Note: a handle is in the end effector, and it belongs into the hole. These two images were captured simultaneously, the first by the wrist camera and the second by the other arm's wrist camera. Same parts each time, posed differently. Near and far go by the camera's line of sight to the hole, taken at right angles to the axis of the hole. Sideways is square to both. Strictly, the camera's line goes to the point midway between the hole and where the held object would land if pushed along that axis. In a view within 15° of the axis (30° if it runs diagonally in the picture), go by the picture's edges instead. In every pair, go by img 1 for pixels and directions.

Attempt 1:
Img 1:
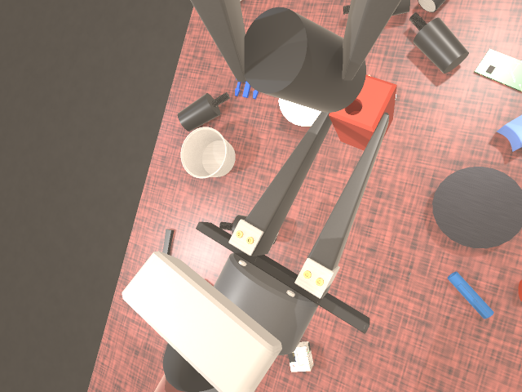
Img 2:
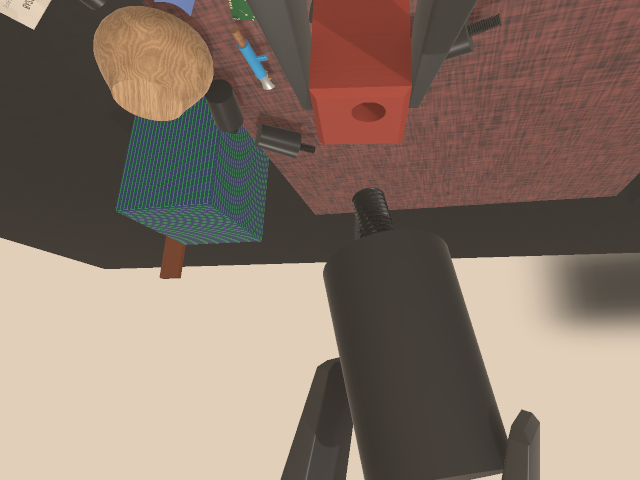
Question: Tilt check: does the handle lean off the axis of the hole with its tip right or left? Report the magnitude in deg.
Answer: 19.5° right
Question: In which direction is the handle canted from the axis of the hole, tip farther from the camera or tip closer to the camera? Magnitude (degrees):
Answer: 7.3° farther
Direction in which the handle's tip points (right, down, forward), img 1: [0.60, -0.09, 0.80]

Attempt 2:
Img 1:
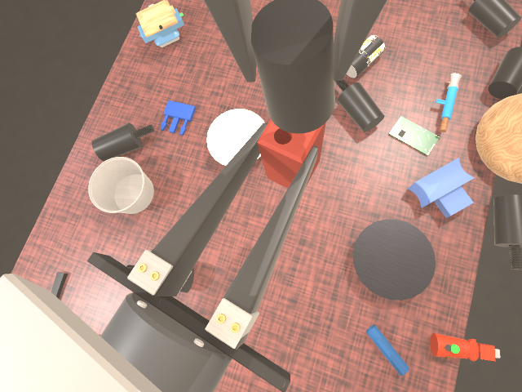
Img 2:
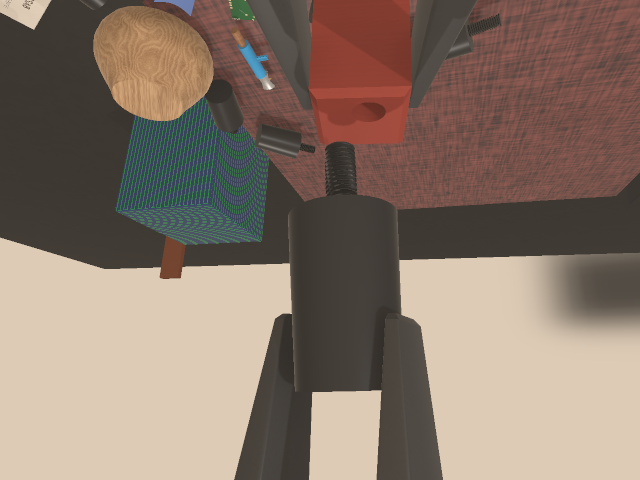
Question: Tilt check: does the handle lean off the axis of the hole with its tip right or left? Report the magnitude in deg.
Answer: 4.2° right
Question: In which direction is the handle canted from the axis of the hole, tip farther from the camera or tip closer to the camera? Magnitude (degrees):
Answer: 0.1° farther
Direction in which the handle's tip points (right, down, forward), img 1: [0.17, 0.26, 0.95]

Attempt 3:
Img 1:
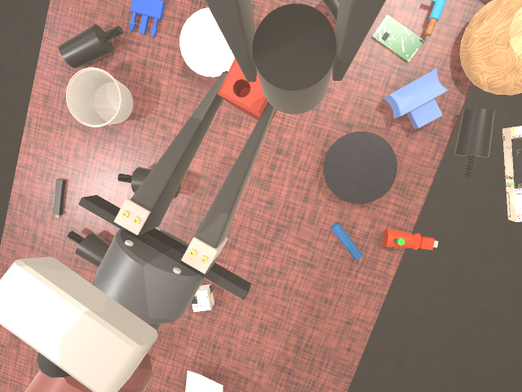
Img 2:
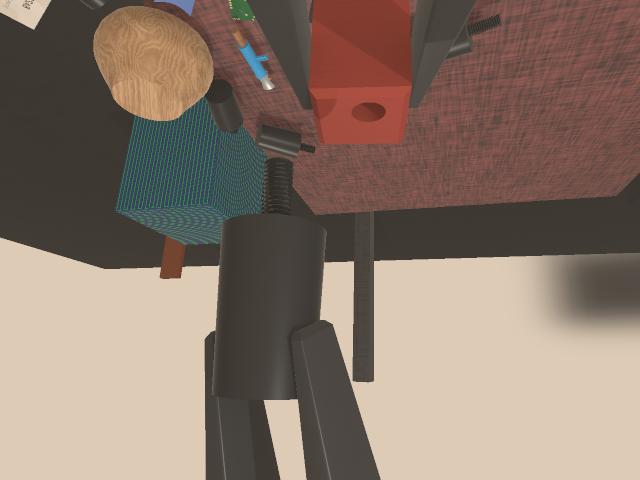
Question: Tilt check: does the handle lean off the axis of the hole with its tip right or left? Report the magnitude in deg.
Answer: 0.2° right
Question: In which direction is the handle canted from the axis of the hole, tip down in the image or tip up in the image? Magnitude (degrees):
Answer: 0.3° down
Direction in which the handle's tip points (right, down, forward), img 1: [0.09, -0.11, 0.99]

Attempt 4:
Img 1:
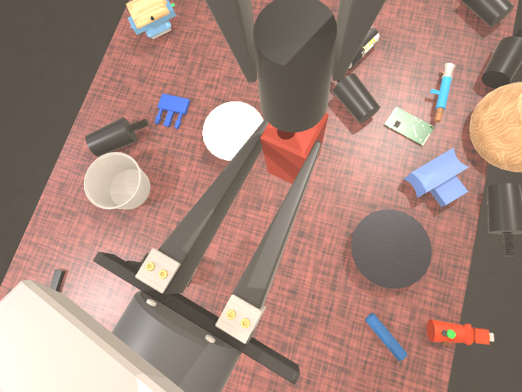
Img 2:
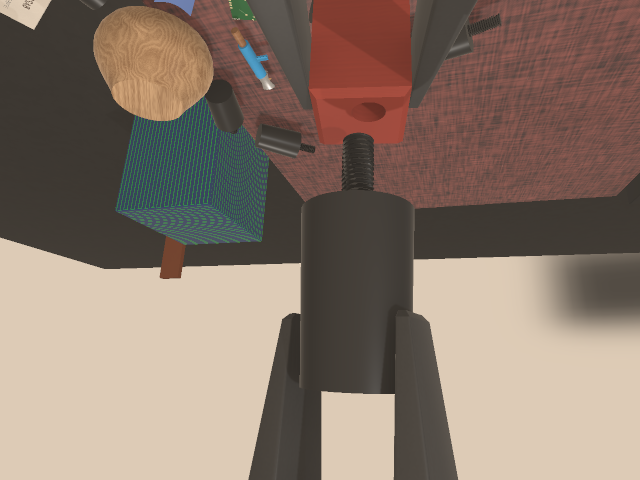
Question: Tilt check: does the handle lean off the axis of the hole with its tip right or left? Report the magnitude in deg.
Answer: 0.0°
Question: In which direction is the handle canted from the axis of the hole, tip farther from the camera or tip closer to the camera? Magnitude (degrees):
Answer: 0.0°
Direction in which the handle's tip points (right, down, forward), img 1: [0.08, 0.24, 0.97]

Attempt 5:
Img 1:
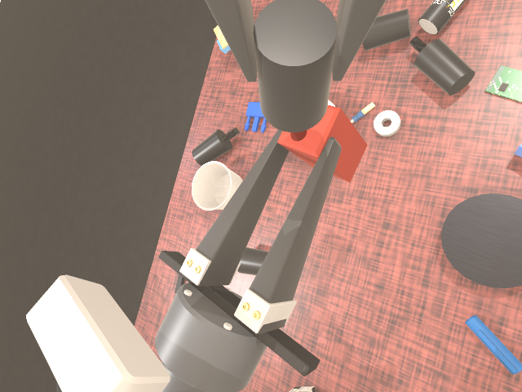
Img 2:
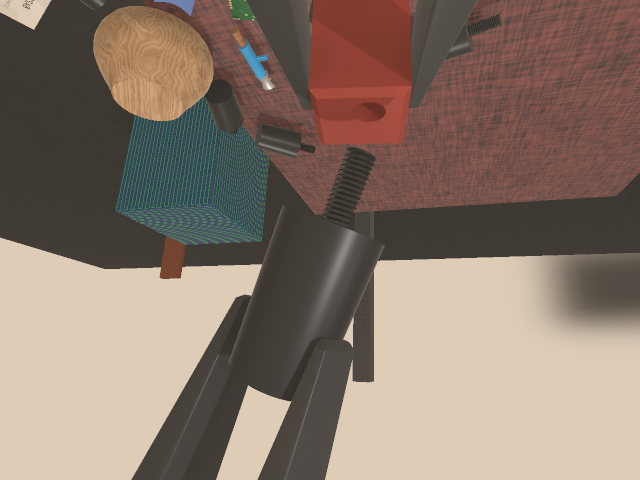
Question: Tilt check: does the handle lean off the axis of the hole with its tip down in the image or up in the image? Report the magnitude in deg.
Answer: 19.0° down
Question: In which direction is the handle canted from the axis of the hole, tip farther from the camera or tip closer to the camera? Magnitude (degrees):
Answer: 16.2° farther
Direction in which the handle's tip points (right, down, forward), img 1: [0.08, 0.24, 0.97]

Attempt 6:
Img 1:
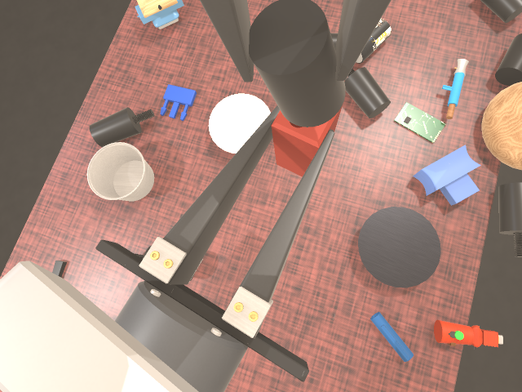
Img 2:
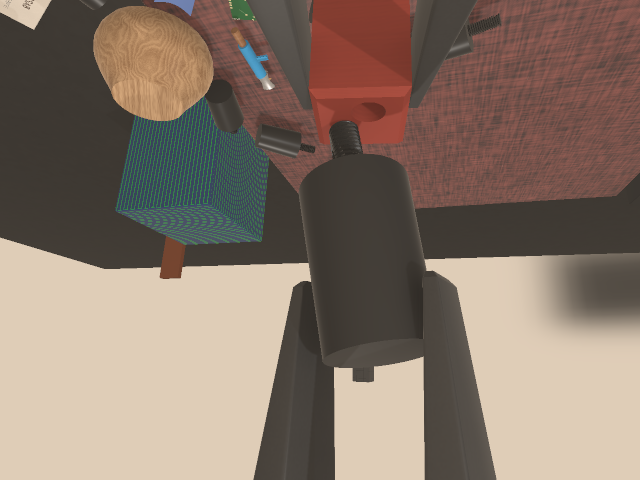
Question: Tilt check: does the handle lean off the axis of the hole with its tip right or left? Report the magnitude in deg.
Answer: 12.5° right
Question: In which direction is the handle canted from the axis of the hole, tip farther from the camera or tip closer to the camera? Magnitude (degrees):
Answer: 7.1° farther
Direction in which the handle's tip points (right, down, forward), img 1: [0.30, 0.14, 0.94]
